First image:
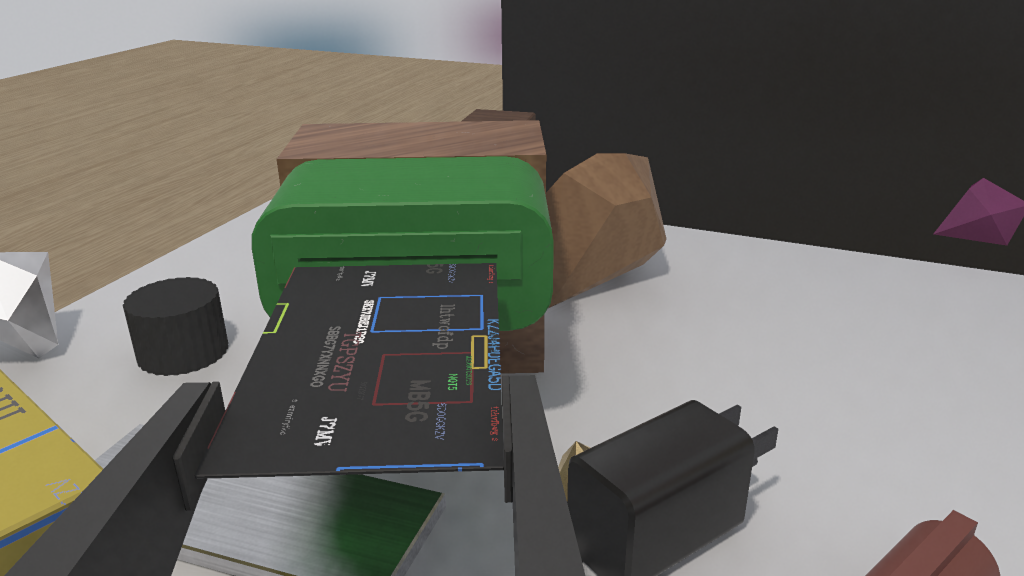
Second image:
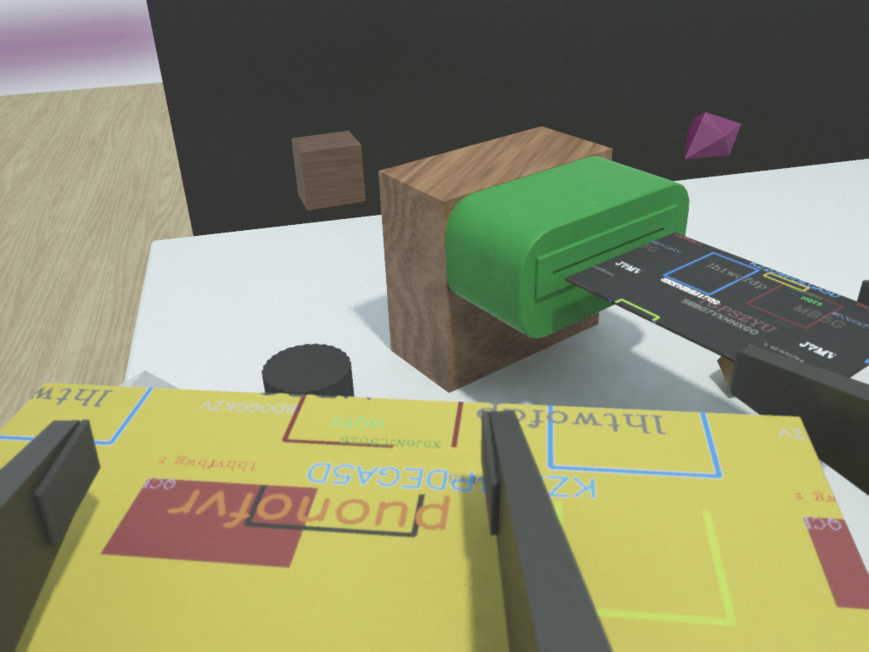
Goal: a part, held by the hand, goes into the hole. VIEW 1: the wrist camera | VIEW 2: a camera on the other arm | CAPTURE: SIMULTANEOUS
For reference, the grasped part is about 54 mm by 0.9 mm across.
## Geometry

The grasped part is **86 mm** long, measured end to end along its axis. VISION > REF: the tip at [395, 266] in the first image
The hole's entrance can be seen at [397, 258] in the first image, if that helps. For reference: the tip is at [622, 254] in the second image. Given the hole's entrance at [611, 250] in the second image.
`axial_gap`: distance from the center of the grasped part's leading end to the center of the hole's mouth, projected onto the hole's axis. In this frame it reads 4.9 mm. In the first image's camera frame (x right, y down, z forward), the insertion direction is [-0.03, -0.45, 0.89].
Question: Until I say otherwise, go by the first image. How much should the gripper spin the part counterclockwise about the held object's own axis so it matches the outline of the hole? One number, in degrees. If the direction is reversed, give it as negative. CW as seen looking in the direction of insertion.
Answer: 0
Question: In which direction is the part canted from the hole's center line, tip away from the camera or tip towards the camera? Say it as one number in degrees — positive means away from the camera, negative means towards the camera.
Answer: 0
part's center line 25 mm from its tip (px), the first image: [386, 309]
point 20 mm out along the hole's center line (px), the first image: [390, 291]
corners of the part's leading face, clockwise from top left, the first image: [299, 266], [491, 262], [491, 265], [300, 269]
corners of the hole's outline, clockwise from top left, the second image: [555, 270], [662, 227], [661, 231], [554, 274]
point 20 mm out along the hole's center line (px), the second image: [657, 270]
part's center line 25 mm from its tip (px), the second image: [682, 280]
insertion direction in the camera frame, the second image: [-0.60, -0.39, 0.70]
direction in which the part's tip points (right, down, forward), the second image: [-0.60, -0.39, 0.70]
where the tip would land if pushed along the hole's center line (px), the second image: [611, 250]
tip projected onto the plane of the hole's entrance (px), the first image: [397, 258]
